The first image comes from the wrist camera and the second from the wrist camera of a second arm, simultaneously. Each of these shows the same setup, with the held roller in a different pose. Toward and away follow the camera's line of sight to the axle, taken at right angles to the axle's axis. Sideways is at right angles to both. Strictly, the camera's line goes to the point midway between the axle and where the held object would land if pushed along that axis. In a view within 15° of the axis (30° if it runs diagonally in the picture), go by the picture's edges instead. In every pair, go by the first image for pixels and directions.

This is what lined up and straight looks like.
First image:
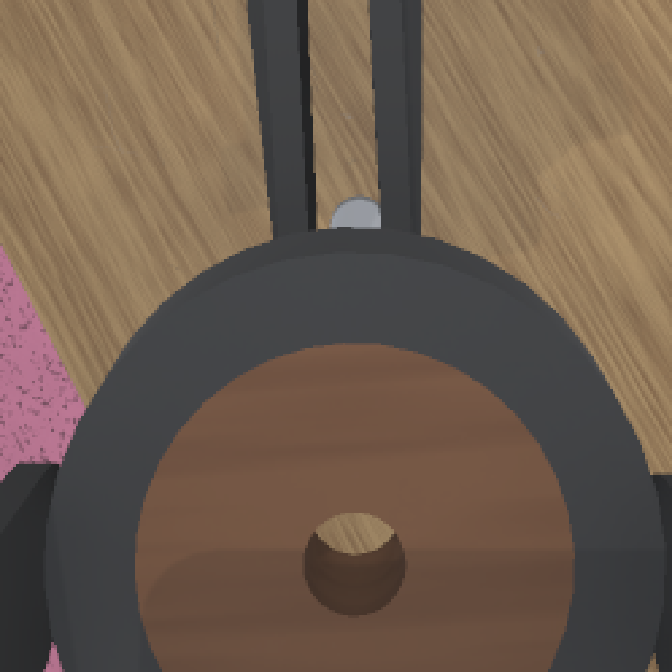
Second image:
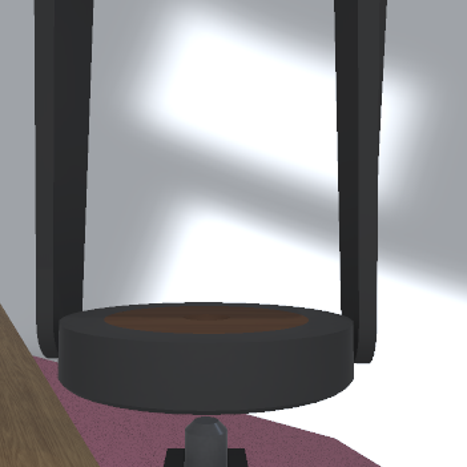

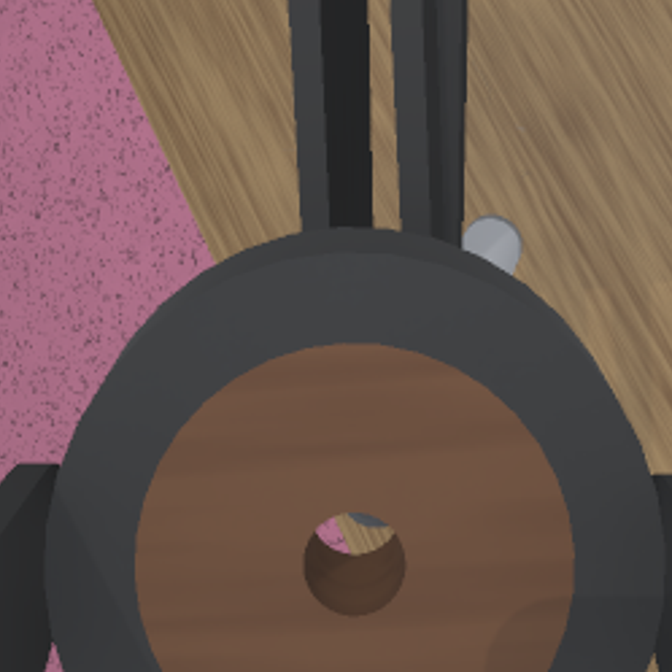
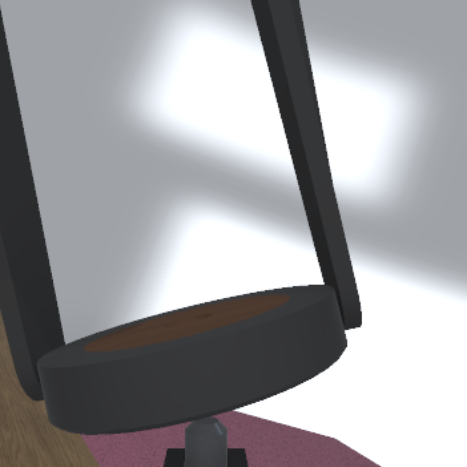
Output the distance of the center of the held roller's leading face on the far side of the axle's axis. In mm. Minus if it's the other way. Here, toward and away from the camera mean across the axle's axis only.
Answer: -3.3
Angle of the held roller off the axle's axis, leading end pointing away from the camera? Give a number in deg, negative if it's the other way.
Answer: 6
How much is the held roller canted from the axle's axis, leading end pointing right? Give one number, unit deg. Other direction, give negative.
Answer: -12
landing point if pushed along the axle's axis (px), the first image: [376, 465]

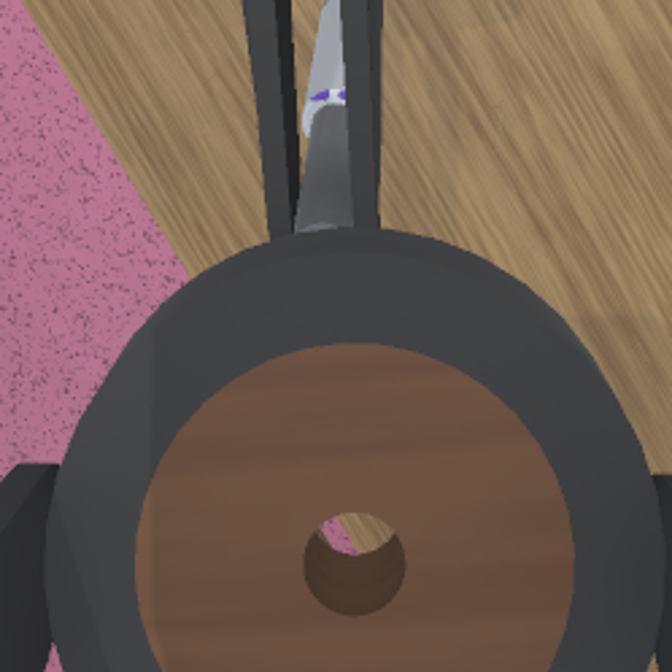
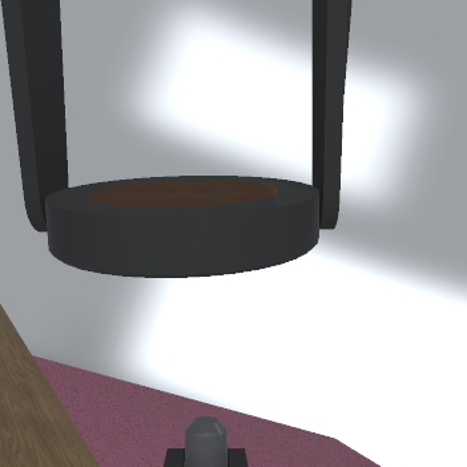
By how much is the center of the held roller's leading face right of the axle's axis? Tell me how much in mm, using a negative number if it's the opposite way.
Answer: 5.3
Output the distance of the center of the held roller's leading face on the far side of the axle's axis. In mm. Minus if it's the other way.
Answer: 7.3
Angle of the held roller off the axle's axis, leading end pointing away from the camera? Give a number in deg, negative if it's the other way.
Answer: 14
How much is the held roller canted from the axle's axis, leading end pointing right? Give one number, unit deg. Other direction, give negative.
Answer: 0
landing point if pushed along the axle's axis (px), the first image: [361, 314]

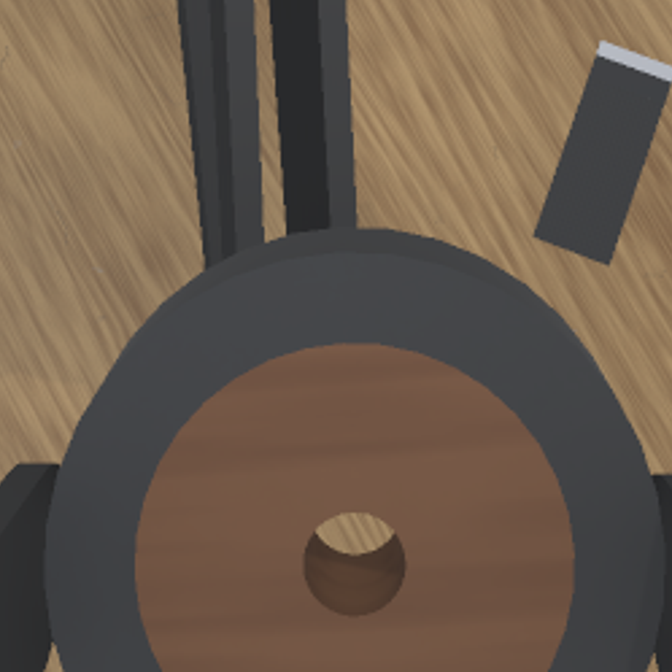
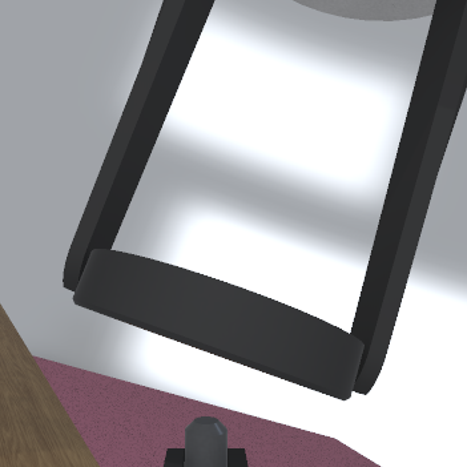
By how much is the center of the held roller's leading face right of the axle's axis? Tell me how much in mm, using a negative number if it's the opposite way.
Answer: -0.1
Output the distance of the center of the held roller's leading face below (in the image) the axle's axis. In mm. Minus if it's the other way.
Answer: 0.2
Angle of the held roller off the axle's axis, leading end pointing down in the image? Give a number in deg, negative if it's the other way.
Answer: -12
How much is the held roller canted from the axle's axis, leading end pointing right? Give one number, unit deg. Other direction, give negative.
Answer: 18
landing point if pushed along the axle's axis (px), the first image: [318, 476]
